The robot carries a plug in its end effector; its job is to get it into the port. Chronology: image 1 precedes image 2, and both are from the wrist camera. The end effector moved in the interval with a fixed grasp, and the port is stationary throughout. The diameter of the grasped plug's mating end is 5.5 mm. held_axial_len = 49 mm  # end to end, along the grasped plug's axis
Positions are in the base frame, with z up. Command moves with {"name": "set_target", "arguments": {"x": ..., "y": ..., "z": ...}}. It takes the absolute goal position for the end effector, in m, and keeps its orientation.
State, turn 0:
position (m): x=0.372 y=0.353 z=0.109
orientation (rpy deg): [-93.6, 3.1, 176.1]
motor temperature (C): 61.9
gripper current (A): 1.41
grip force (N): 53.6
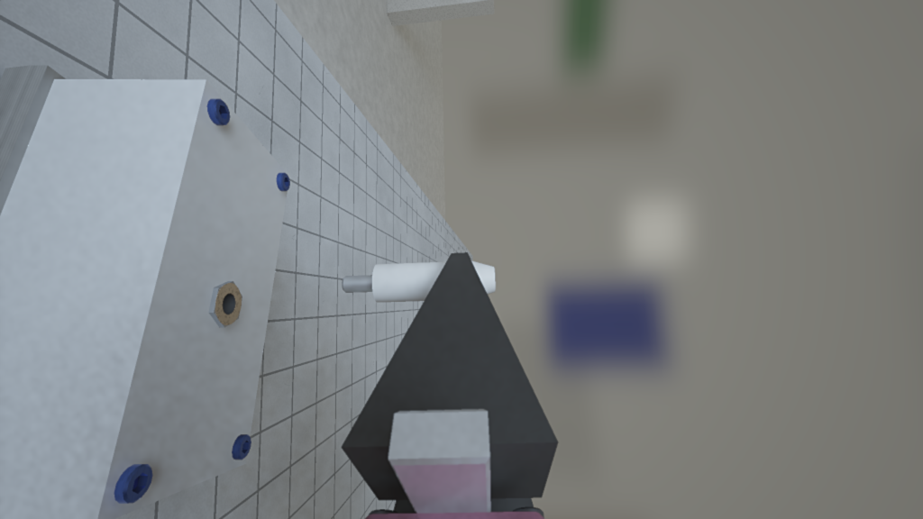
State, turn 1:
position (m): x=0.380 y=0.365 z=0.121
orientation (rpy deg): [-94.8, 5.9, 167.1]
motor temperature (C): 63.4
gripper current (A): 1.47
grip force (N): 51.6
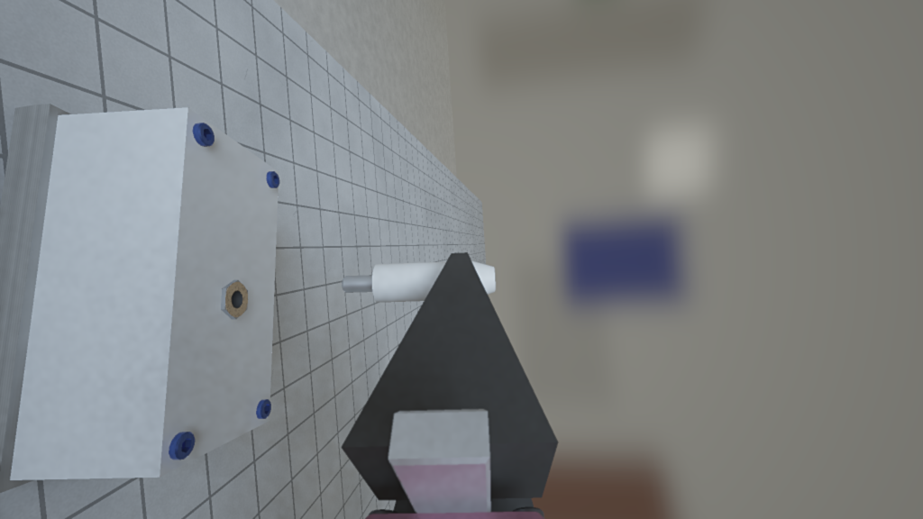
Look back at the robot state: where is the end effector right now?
x=0.380 y=0.365 z=0.121
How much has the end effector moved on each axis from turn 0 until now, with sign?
x=0.008 y=0.012 z=0.012
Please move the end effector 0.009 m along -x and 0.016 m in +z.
{"name": "set_target", "arguments": {"x": 0.371, "y": 0.365, "z": 0.137}}
